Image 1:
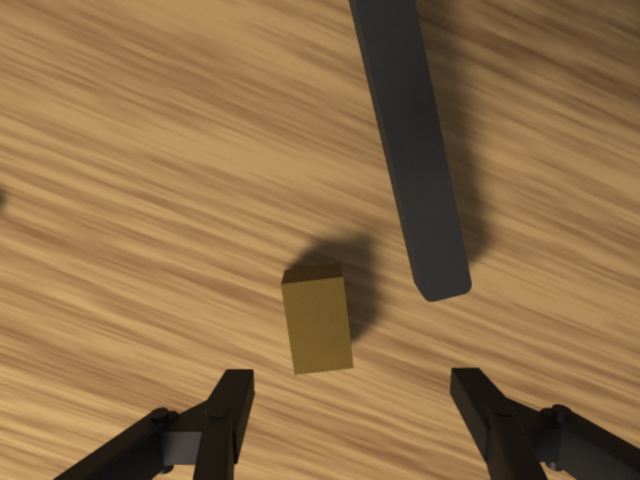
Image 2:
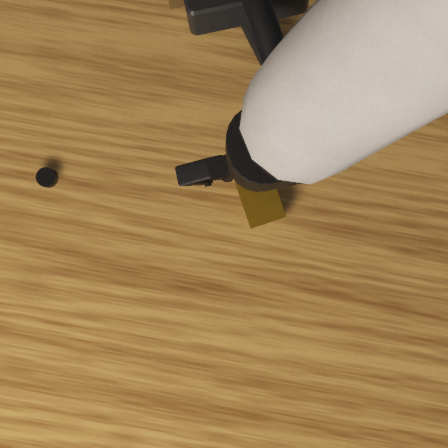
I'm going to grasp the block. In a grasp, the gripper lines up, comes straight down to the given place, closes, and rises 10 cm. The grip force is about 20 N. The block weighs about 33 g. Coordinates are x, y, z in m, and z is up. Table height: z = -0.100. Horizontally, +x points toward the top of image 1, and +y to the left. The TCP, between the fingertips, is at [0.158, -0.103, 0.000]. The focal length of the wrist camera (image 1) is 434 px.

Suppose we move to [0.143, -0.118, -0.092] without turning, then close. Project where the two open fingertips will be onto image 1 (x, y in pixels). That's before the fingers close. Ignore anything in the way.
[308, 313] and [425, 312]

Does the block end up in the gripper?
No.

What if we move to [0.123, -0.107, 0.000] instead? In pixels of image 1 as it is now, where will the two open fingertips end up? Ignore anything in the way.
[270, 475] and [456, 474]

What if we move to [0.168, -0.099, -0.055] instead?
[262, 293] and [405, 292]
